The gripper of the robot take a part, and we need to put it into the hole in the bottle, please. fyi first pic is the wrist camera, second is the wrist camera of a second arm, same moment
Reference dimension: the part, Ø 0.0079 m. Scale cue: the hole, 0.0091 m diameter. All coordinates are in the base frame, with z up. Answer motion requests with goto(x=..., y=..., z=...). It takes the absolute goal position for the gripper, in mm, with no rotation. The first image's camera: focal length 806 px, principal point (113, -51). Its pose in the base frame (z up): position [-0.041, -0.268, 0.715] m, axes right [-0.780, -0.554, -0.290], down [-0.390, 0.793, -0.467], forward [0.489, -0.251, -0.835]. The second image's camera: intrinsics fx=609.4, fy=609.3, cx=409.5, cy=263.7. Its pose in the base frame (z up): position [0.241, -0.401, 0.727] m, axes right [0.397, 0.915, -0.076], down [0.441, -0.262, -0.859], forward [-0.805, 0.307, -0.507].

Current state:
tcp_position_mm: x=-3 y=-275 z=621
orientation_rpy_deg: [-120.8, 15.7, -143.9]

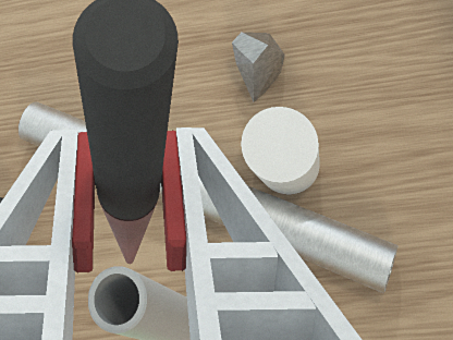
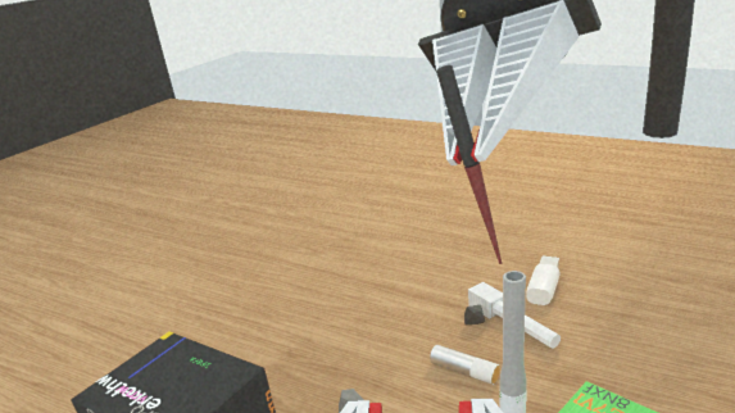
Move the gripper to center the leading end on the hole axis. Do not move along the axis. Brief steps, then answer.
Now at x=-3 y=-275 z=621
Move by x=1 y=8 z=0
x: -3 + 1 = -2
y: -275 + 8 = -267
z: 621 + 0 = 621
Answer: goto(x=-2, y=-267, z=621)
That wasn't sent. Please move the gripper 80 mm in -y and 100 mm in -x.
goto(x=-103, y=-355, z=621)
